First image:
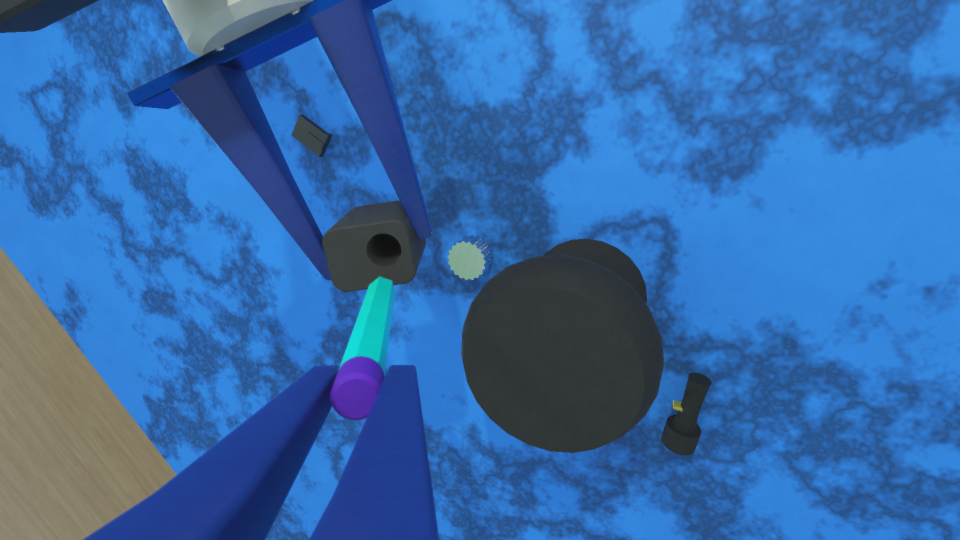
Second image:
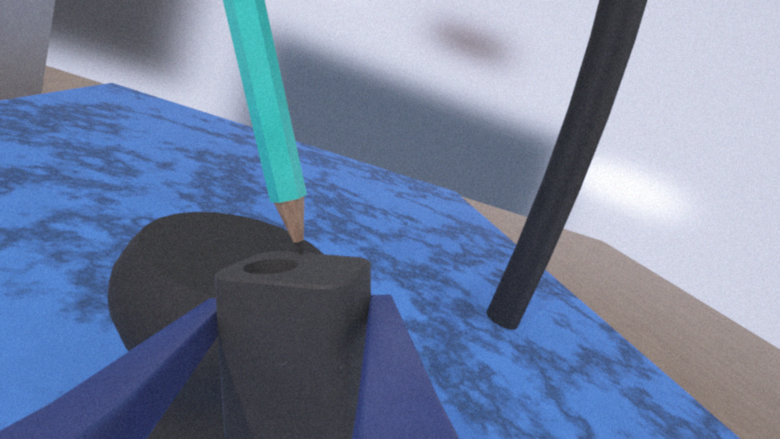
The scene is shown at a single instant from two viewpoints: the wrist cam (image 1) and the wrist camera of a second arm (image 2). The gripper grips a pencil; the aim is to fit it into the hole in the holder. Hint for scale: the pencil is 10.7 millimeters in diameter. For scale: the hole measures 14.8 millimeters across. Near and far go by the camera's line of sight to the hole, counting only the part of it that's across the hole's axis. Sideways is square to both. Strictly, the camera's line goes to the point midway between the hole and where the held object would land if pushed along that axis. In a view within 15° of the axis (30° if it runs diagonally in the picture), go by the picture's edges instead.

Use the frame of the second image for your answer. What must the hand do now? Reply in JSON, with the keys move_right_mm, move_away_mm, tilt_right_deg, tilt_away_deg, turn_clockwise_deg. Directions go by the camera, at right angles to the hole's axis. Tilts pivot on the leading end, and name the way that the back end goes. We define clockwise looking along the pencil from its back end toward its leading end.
{"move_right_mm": -8.7, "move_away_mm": -10.3, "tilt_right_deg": 10, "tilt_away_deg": 2, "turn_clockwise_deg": 0}
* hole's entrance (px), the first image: (383, 250)
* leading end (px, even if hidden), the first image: (384, 280)
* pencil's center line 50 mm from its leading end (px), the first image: (376, 310)
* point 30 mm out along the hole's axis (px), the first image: (369, 273)
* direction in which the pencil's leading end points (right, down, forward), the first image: [-0.14, -0.17, 0.98]
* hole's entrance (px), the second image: (270, 266)
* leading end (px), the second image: (301, 254)
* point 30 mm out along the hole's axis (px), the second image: (266, 156)
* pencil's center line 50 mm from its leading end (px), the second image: (263, 85)
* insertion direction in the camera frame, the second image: [0.00, 0.99, 0.15]
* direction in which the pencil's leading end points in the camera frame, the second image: [0.17, 0.96, 0.22]
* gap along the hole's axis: 0.2 mm
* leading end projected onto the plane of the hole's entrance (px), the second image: (301, 255)
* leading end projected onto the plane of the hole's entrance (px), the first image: (384, 280)
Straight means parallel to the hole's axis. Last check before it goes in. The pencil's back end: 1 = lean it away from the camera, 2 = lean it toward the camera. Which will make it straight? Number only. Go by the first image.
1
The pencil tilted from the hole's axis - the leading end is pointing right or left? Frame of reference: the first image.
left
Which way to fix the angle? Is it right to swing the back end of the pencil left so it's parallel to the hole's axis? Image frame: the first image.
yes
